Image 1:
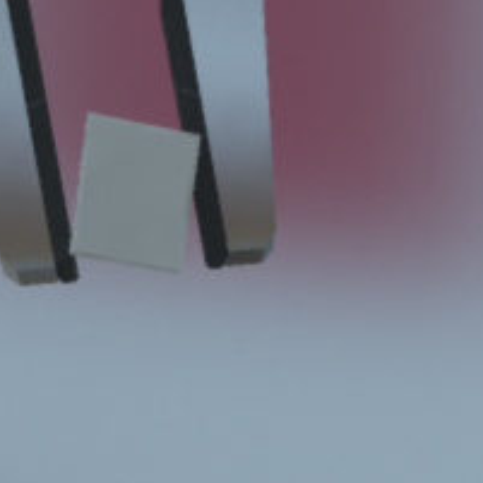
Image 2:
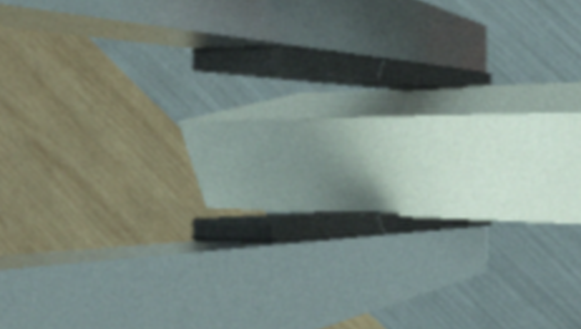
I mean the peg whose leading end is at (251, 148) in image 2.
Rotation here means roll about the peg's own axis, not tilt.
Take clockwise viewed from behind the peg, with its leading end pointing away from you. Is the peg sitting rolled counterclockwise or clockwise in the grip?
counterclockwise

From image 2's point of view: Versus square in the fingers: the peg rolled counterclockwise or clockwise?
counterclockwise

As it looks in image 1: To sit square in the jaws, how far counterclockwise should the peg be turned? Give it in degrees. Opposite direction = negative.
17

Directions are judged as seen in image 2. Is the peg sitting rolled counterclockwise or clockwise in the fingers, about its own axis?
counterclockwise
